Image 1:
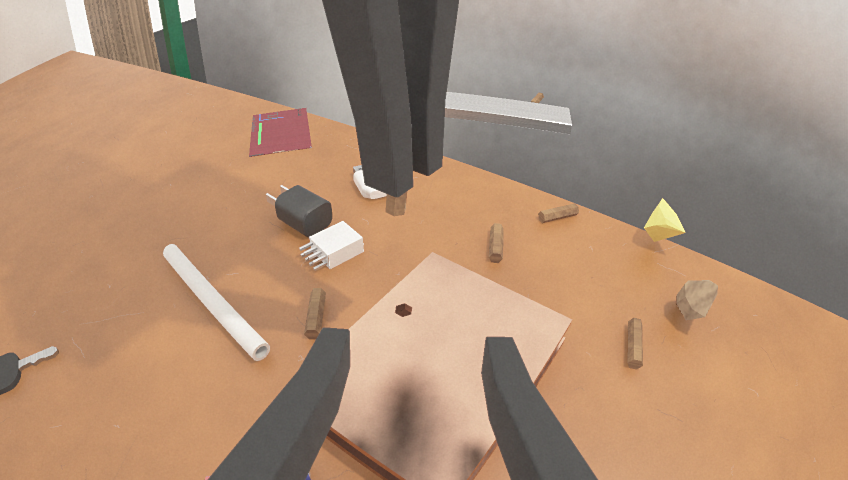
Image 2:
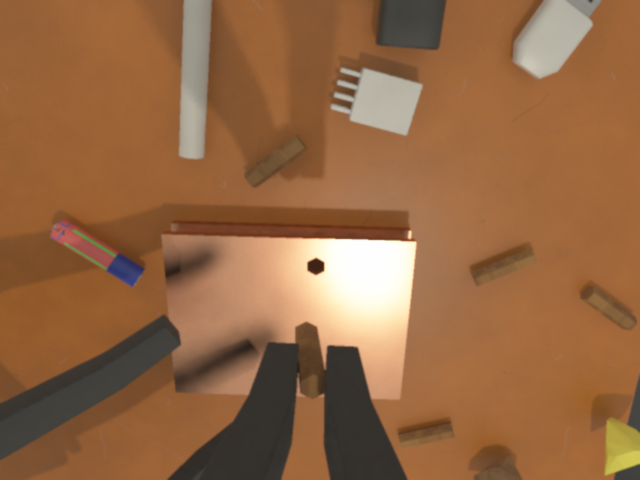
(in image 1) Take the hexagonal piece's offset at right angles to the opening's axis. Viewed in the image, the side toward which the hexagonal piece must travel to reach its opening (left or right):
Right
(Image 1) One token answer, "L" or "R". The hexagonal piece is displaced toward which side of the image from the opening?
L
